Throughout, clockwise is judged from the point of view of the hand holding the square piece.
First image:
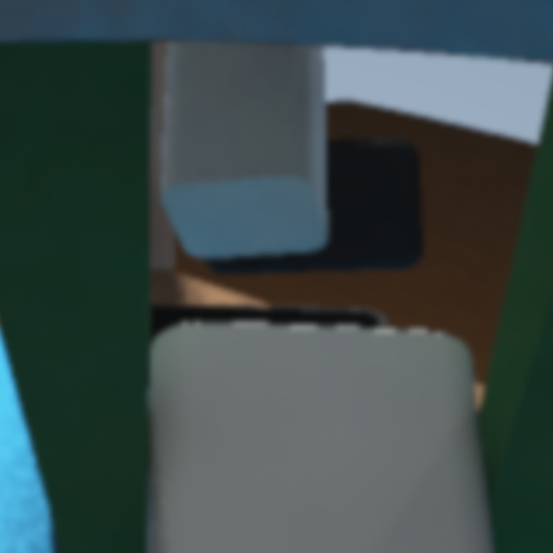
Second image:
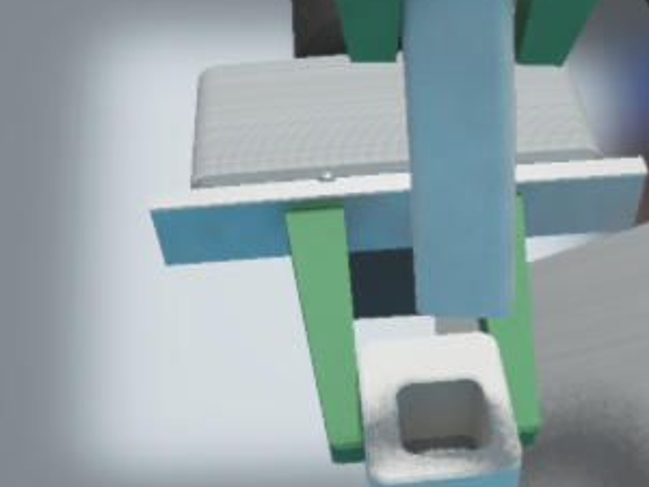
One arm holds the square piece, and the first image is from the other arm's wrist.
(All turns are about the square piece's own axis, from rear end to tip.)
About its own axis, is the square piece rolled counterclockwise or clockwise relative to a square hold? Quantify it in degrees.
10 degrees clockwise

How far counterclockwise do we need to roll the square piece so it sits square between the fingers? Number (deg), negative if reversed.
10
